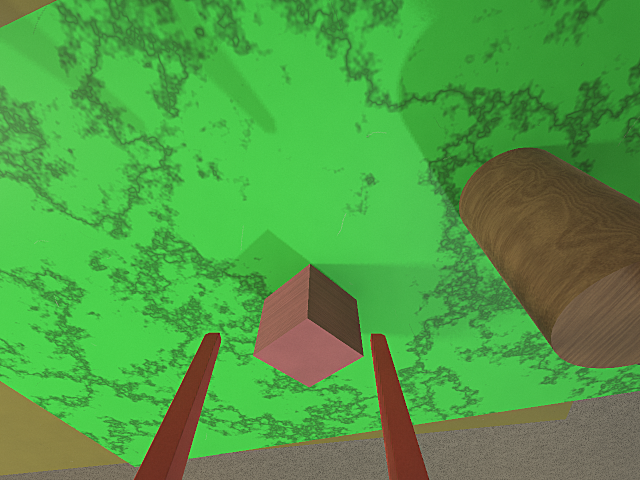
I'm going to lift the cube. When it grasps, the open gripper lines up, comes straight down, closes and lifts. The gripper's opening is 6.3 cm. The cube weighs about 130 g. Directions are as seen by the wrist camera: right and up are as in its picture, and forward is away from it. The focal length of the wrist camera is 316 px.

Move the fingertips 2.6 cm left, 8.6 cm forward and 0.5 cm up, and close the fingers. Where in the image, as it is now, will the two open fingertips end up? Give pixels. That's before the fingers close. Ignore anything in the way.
(221, 291) and (312, 291)

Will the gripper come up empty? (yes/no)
yes

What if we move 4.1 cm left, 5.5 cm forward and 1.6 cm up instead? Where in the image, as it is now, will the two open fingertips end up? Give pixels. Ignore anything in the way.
(181, 281) and (287, 282)

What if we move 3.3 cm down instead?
(220, 414) and (370, 415)

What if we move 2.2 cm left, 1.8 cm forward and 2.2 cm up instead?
(185, 277) and (317, 278)

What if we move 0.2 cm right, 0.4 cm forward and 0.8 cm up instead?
(229, 315) and (374, 316)

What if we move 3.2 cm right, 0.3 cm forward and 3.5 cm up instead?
(296, 253) and (443, 254)

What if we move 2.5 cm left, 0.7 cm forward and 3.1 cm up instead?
(168, 262) and (310, 262)

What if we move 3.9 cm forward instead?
(243, 313) and (359, 314)

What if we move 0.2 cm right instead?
(224, 336) and (374, 337)
